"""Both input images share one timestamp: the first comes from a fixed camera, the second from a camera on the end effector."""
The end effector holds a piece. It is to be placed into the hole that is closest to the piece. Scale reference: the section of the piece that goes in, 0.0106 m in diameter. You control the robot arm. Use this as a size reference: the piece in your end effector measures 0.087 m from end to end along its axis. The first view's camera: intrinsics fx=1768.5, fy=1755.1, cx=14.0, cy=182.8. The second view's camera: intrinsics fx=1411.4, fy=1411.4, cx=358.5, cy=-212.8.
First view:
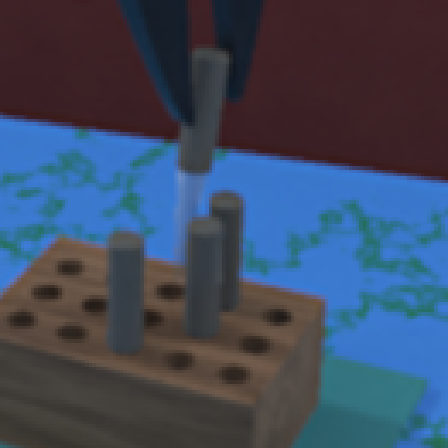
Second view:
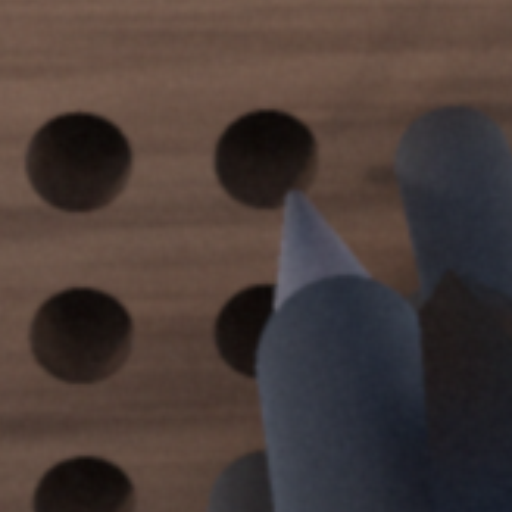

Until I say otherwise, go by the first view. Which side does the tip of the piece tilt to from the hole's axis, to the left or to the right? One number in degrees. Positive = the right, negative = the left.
-7
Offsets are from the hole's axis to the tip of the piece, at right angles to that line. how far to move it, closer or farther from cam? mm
farther, 2.9 mm
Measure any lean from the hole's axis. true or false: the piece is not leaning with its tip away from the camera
true
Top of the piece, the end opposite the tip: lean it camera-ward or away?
Camera-ward
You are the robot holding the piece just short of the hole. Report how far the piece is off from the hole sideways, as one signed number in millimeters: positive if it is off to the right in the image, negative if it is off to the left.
+2.1 mm
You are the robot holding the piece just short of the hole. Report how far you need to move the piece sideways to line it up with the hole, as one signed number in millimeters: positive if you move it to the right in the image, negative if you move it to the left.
-2.1 mm
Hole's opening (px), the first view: x=170, y=291
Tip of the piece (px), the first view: x=176, y=281
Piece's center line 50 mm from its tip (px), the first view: x=196, y=152
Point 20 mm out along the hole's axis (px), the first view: x=171, y=244
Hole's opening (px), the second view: x=266, y=159
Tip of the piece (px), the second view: x=295, y=200
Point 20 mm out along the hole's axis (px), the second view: x=268, y=247
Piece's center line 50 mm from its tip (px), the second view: x=352, y=392
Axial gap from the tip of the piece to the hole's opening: 6.1 mm
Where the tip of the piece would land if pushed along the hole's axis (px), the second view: x=294, y=175
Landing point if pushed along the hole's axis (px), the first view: x=176, y=295
